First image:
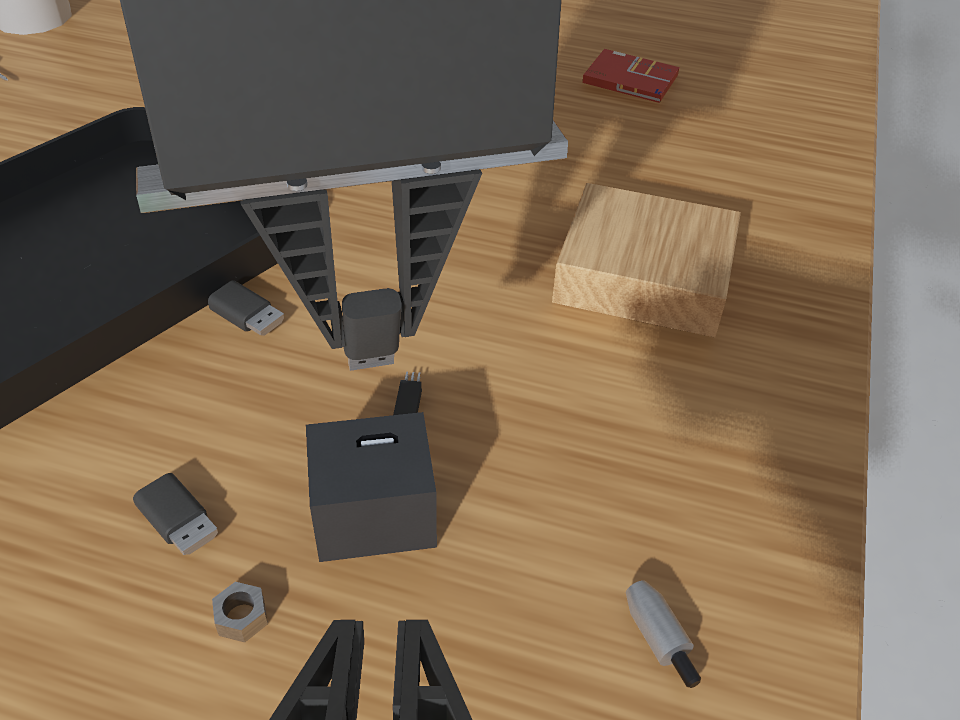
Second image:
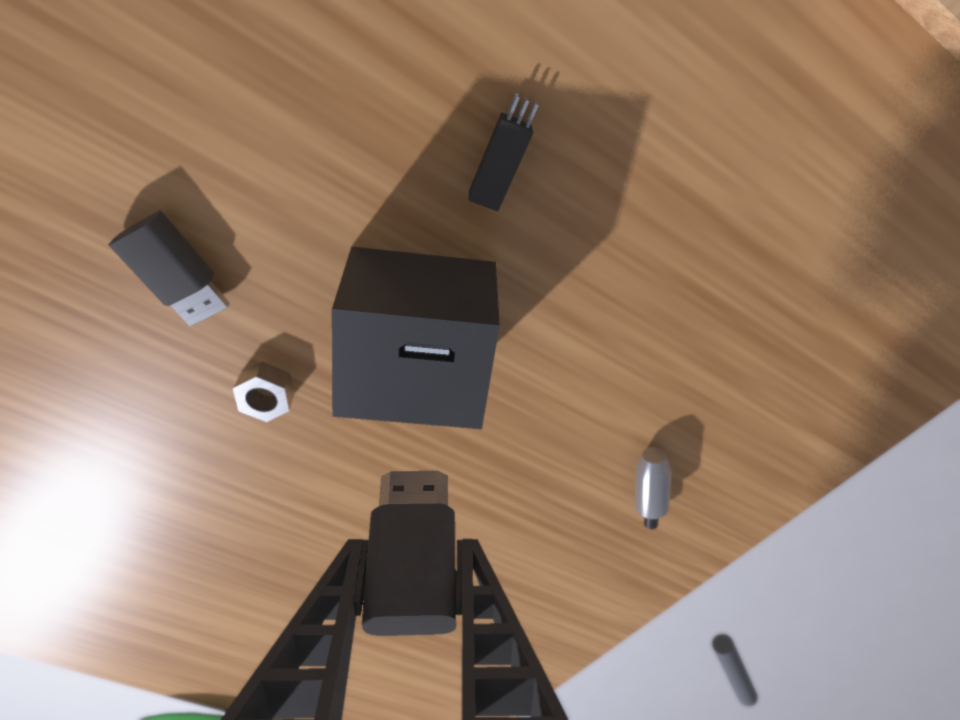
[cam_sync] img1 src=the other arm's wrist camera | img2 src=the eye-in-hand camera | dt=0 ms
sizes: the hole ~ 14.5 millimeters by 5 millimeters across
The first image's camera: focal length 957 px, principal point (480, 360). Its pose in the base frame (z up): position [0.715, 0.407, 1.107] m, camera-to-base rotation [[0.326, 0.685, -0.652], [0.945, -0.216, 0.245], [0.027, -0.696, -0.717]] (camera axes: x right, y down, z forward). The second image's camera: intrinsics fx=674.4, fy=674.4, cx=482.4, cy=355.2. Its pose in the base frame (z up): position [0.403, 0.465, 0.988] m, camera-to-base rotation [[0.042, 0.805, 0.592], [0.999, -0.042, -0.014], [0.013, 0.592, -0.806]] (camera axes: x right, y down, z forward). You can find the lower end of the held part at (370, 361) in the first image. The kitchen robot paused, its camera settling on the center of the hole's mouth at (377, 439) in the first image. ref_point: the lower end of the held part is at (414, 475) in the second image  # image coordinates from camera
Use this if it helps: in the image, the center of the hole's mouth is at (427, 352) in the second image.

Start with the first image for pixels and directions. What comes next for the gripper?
Tilt the held part's rear end 3° left and 12° away from the camera, pivoting on its tip. Roll it 6° clockwise, as seen from its rear end. Shift the held part 2.2 mm away from the camera. Then guide it straight in.
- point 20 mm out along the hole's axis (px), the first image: (374, 401)
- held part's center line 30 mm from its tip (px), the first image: (371, 305)
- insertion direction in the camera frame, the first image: [-0.03, 0.70, 0.72]
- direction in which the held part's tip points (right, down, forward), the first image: [-0.11, 0.54, 0.83]
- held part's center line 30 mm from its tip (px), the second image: (409, 619)
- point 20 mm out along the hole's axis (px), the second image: (422, 402)
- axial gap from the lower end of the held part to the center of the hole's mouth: 41.3 mm
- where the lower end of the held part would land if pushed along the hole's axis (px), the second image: (425, 358)
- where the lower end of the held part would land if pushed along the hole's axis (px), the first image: (377, 444)
